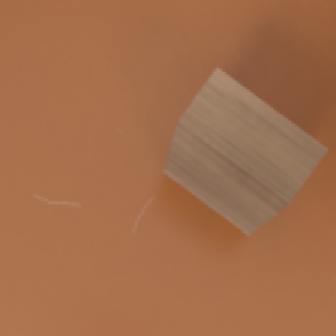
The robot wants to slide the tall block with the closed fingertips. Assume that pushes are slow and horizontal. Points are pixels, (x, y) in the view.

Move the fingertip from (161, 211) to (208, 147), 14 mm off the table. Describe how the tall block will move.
It slides, and turns clockwise by about 25° (seen from above).

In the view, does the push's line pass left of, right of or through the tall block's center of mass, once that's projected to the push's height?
Left of it

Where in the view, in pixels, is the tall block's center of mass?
(235, 162)

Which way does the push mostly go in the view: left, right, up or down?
up
